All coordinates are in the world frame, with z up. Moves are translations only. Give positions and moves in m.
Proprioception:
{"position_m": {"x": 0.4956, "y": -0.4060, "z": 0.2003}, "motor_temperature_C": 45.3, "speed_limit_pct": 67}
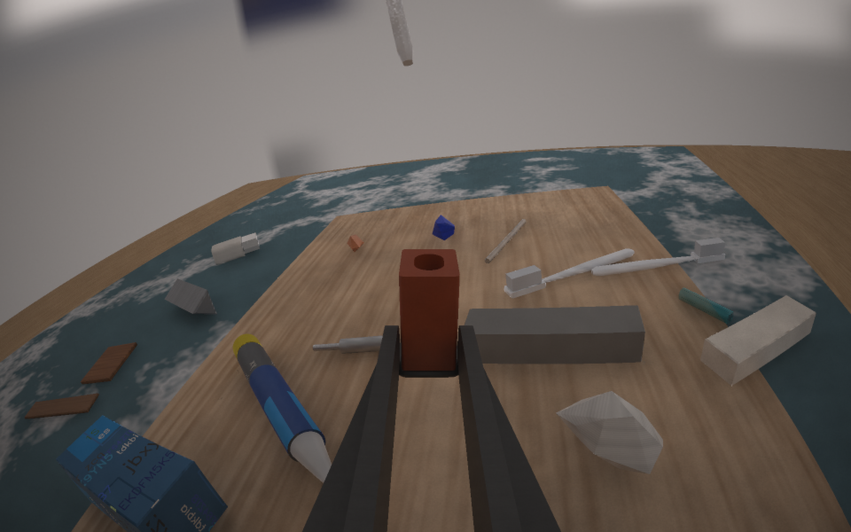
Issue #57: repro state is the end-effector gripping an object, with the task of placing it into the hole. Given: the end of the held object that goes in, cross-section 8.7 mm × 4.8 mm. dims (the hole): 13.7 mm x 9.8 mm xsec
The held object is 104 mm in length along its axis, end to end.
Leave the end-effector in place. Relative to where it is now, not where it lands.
{"x": 0.0000, "y": 0.0000, "z": 0.0000}
